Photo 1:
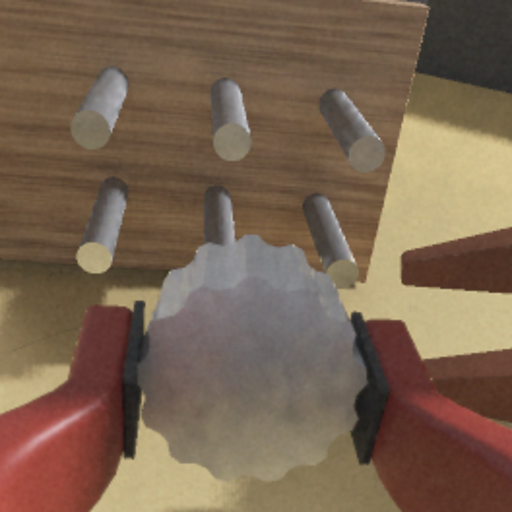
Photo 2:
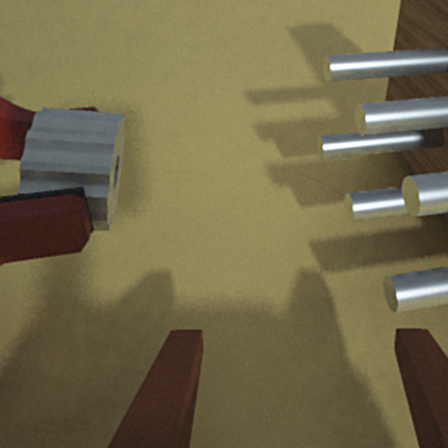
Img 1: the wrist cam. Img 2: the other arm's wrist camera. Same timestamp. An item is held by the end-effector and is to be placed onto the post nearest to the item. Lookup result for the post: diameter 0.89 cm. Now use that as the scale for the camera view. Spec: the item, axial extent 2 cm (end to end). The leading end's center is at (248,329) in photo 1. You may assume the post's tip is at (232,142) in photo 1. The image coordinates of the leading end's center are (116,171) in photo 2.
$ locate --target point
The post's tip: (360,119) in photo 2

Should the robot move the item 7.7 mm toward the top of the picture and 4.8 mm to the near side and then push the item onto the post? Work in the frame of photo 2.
Not yet. Tilt the item's rear end 10° toward the bottom of the picture and 2° to the far side, pivoting on its leading end. Then make that move, and push it straight on.
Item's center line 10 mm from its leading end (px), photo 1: (249,356)
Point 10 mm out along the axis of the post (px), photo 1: (234,156)
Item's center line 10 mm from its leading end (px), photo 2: (76,168)
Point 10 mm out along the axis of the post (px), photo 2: (326,122)
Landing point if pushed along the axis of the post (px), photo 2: (357,146)
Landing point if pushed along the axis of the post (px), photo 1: (231,179)
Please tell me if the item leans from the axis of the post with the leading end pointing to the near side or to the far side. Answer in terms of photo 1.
Far side
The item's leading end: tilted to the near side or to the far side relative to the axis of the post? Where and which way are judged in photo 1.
Far side
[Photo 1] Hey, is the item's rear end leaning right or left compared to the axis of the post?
Left
